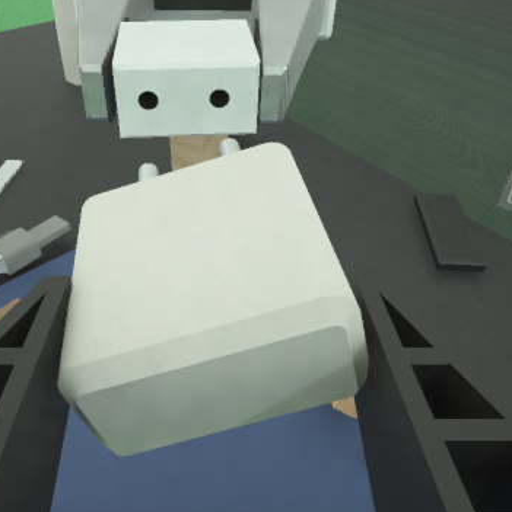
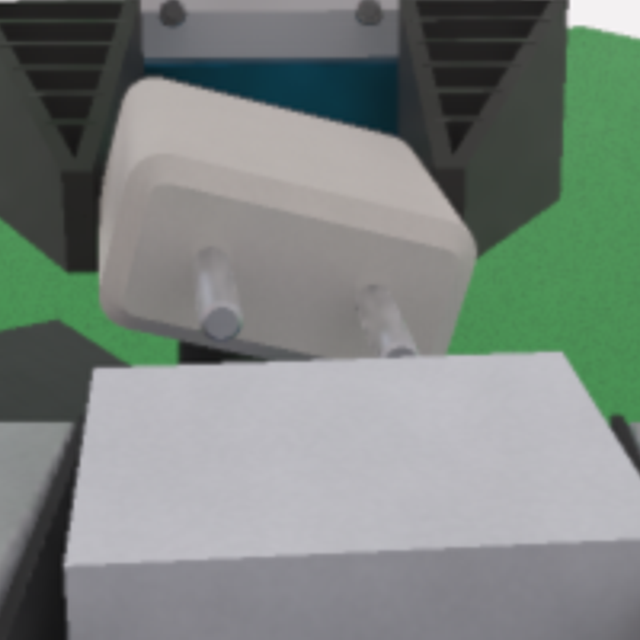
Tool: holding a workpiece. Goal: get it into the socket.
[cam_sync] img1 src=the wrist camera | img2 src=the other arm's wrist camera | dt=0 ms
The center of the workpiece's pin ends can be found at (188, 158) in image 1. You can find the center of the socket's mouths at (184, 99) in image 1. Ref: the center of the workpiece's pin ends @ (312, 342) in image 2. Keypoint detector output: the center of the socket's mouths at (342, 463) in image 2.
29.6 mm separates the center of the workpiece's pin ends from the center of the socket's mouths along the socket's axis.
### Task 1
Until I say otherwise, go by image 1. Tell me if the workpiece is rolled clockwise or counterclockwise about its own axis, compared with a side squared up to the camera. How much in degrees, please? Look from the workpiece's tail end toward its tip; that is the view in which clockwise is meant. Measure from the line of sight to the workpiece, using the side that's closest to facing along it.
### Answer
counterclockwise, 11°
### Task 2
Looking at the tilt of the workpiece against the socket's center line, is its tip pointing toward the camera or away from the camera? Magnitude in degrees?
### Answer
away, 1°
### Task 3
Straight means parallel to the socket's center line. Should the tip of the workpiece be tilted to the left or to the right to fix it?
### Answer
The tip should be tilted to the right.
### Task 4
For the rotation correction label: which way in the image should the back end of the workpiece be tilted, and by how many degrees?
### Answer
Left, 3°
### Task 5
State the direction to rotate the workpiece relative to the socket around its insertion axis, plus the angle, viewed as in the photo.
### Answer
clockwise, 16°
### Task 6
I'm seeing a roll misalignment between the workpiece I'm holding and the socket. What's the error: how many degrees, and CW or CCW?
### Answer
16° CCW
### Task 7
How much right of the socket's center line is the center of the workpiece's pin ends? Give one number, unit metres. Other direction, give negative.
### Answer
0.000
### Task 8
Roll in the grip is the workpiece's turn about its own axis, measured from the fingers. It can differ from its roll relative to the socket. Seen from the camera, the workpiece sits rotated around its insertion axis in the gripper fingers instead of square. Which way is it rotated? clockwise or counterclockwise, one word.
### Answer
counterclockwise
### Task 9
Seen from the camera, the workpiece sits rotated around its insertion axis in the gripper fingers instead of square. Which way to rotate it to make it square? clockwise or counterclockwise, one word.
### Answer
clockwise
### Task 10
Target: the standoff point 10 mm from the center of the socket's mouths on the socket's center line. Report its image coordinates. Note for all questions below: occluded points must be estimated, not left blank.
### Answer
(184, 117)
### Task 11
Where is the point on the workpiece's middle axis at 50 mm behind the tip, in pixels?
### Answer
(211, 323)
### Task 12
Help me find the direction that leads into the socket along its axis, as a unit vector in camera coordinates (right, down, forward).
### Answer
[-0.06, -0.61, 0.79]
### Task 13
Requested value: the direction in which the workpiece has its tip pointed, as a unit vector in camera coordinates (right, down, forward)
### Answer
[-0.11, -0.60, 0.80]
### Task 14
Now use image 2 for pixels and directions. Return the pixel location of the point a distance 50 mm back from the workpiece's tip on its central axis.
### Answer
(266, 203)
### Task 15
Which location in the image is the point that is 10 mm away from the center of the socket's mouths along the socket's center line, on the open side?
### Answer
(331, 416)
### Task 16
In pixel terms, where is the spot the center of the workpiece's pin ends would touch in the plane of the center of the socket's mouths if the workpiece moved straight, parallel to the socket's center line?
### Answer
(338, 465)
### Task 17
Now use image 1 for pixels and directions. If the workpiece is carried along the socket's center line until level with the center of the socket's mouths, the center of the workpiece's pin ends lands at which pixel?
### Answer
(185, 100)
